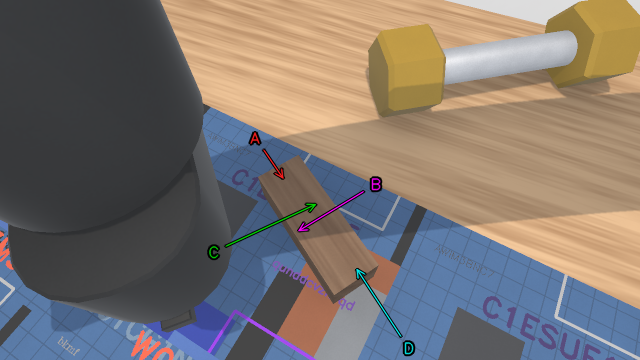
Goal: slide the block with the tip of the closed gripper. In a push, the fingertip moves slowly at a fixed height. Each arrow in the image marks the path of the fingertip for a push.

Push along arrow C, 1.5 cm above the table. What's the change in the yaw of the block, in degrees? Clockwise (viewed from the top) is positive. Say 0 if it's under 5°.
33
